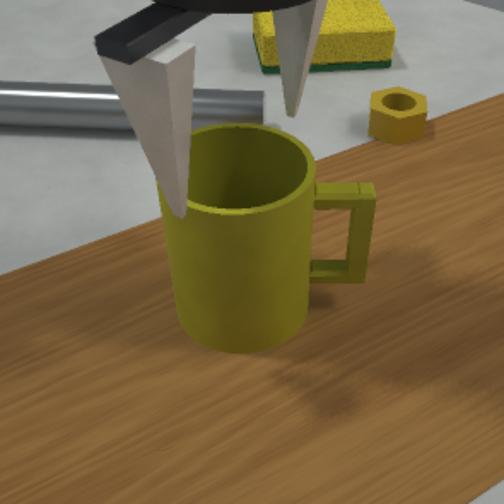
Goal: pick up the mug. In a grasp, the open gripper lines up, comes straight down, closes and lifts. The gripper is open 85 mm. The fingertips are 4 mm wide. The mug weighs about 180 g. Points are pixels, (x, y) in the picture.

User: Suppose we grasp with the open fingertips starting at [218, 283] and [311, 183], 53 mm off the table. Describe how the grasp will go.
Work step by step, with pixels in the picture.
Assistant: Way in: clear.
The fingers overlap it by 32 mm from their tips.
Width at the pads: 66 mm
Once gripped, the pads press on it about 10° from head-on.
Weight: about 180 g
Center of mass: [253, 250], 10 mm horizontally from the middle of where it's gripped
The pads can hold that.
Answer: It's held firmly, and lifts cleanly.
